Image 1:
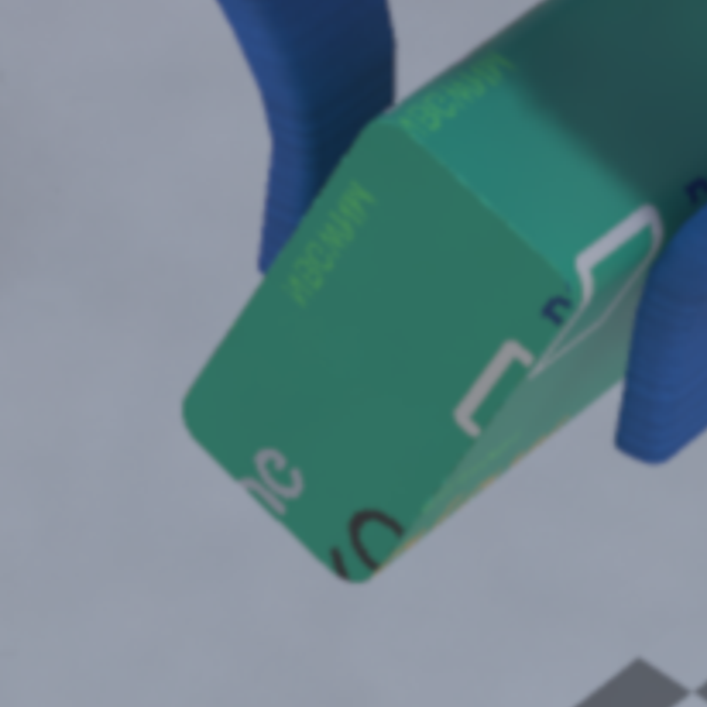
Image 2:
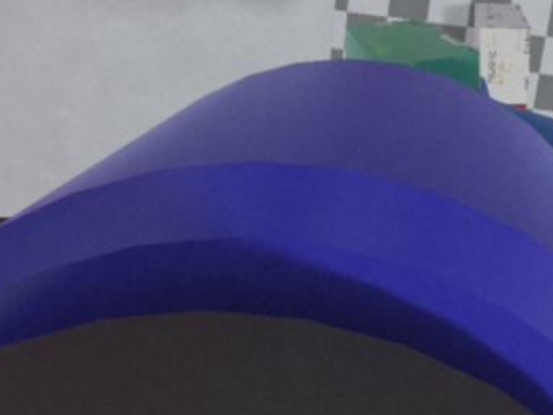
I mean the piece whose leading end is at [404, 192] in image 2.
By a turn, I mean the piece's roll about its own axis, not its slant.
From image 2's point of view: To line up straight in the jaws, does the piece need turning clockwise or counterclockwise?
clockwise

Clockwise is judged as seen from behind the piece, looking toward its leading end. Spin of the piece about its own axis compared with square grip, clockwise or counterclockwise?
counterclockwise

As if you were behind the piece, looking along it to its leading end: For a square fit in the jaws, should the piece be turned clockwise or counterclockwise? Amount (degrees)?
clockwise, 22°

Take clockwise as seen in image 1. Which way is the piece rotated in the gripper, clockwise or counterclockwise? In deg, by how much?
clockwise, 22°
